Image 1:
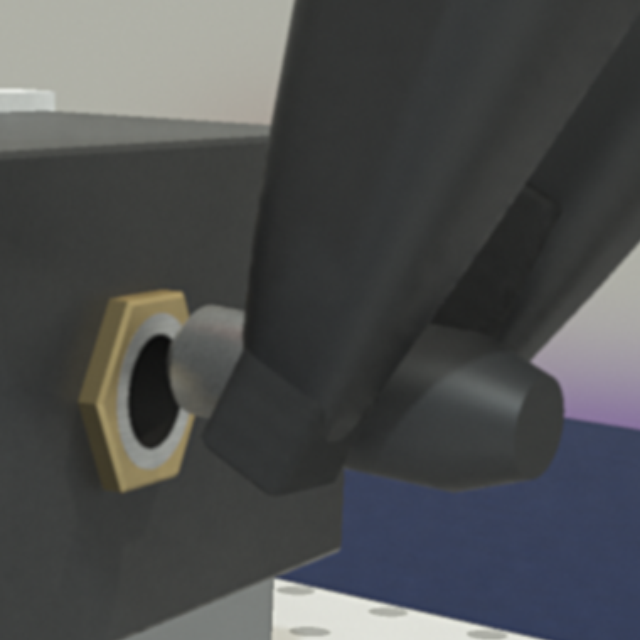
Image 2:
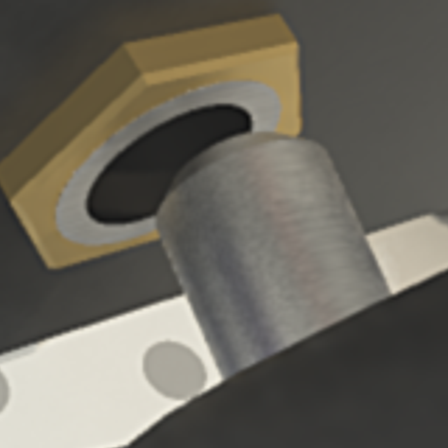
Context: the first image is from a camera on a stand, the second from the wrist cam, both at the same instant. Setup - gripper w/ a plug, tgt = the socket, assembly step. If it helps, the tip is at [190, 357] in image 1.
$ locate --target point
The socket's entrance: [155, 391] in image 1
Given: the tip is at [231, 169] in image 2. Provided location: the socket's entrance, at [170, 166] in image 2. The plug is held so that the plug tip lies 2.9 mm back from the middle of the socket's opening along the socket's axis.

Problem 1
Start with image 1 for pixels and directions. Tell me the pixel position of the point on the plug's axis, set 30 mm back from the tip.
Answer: [476, 414]
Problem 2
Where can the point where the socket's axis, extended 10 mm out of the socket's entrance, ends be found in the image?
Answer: [253, 402]
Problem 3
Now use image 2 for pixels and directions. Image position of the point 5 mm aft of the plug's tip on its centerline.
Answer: [267, 248]
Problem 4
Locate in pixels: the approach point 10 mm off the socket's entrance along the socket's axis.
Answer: [261, 312]
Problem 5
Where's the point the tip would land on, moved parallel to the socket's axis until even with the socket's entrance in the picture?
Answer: [204, 126]
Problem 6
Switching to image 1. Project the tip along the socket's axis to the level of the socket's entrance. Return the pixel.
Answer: [162, 354]
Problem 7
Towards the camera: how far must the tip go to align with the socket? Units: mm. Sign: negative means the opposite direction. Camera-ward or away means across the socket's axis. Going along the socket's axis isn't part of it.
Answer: 0.4
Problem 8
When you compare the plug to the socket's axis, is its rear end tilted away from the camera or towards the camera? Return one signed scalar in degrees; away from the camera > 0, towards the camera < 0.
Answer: -6
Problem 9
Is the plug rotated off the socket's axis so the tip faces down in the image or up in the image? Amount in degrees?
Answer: Up, 4°
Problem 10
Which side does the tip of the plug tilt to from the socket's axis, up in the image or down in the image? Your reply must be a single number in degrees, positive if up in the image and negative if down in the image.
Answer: 4
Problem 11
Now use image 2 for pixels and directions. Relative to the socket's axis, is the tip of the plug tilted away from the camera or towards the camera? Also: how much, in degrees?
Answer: Away, 2°
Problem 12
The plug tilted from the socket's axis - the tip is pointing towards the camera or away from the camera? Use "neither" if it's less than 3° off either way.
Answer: neither
